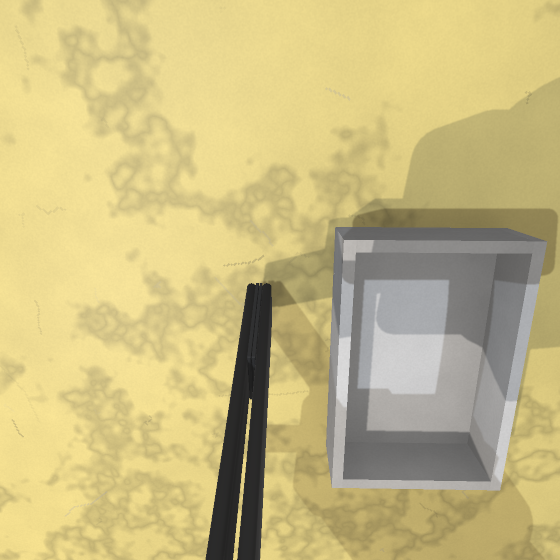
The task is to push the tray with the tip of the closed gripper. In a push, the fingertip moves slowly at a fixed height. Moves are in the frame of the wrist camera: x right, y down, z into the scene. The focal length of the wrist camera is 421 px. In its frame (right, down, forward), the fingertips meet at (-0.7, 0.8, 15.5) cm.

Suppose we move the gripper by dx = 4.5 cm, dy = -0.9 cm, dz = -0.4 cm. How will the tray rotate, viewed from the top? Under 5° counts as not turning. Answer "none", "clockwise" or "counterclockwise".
clockwise

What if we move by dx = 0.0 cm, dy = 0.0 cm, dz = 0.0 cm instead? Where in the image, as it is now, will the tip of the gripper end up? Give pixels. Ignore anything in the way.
(259, 301)
